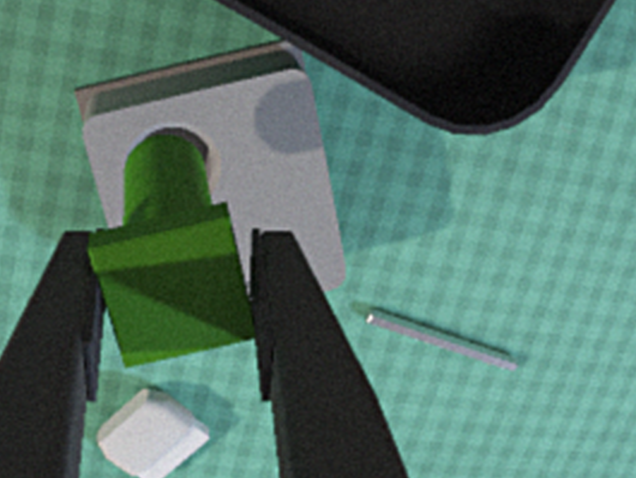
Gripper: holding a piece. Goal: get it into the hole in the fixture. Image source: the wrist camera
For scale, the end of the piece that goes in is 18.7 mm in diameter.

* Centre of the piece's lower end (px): [164, 172]
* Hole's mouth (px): [172, 167]
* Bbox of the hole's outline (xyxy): [132, 129, 213, 205]
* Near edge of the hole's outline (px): [169, 129]
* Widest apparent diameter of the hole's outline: 81 px
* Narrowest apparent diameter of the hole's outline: 75 px
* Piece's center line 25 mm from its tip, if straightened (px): [168, 216]

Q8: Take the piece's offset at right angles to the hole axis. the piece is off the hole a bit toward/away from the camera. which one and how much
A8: toward, 7.2 mm

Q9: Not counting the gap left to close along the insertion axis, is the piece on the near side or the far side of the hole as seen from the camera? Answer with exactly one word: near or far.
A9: near
